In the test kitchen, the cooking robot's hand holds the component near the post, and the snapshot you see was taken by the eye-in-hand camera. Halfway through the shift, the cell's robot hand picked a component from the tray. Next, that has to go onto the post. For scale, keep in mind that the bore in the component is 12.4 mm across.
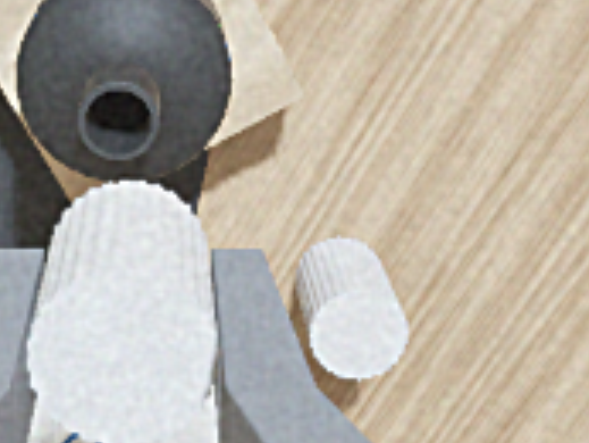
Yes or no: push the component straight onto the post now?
No. Shift the component 3 mm to the left and 5 mm nearer to the camera. Then push it straight on.
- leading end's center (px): [129, 256]
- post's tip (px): [118, 122]
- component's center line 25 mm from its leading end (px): [123, 359]
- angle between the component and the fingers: 2 degrees
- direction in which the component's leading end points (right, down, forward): [-0.01, -0.22, 0.98]
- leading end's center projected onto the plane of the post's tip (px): [135, 163]
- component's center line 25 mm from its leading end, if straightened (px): [122, 363]
